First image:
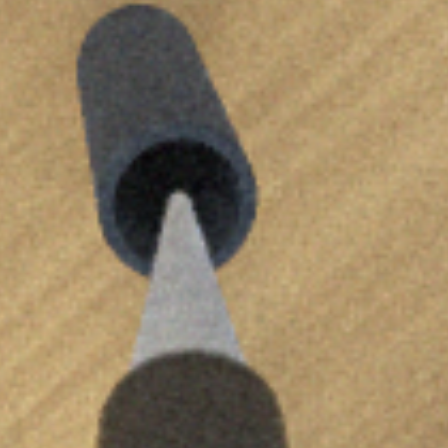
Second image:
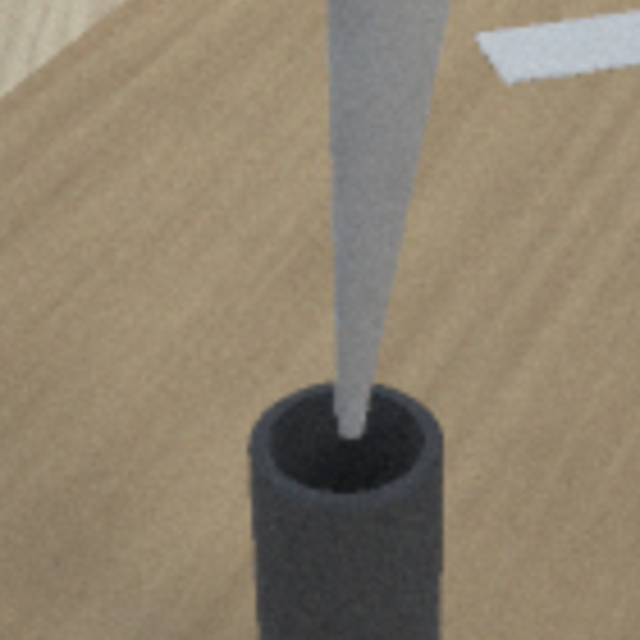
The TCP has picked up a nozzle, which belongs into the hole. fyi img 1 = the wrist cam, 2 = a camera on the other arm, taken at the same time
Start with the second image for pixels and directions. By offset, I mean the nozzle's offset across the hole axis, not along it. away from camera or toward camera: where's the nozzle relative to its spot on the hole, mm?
toward camera, 0.8 mm
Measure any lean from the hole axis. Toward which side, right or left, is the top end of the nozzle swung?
right
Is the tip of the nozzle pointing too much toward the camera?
Yes
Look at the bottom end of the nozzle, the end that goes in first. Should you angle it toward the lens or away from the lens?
away
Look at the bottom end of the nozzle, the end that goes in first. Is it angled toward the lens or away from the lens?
toward
